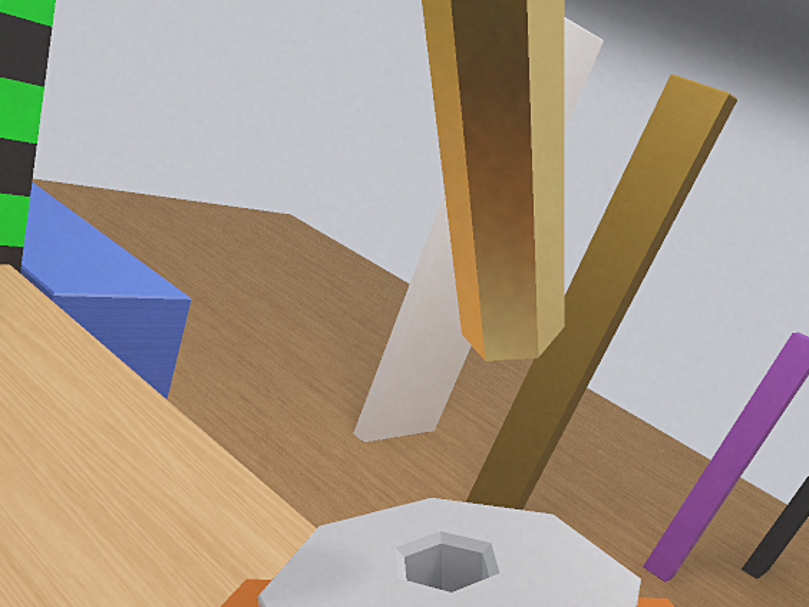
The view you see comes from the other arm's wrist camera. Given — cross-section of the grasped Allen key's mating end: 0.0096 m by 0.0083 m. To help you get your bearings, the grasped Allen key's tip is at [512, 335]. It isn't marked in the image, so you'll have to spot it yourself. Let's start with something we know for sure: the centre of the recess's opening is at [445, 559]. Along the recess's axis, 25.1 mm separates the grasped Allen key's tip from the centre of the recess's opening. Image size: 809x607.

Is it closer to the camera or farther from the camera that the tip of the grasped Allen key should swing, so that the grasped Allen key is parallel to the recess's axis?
Closer

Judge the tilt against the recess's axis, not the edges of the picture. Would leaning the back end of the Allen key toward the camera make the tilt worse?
Yes

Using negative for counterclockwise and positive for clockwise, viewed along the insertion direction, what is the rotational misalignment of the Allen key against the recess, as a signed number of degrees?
-19°

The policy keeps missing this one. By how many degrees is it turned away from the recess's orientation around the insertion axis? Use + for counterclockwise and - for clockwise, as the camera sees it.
19°

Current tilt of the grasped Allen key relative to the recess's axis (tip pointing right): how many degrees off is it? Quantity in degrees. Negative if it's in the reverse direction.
5

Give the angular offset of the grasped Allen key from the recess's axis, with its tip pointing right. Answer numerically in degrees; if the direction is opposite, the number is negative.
5

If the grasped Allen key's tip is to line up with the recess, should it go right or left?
Left

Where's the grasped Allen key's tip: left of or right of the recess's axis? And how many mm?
Right, 6.4 mm
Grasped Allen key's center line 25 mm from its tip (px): [495, 61]
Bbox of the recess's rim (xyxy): [404, 537, 488, 584]
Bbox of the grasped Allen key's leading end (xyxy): [471, 310, 554, 361]
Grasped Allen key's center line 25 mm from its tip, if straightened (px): [523, 31]
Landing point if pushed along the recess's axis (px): [504, 557]
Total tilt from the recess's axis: 22°
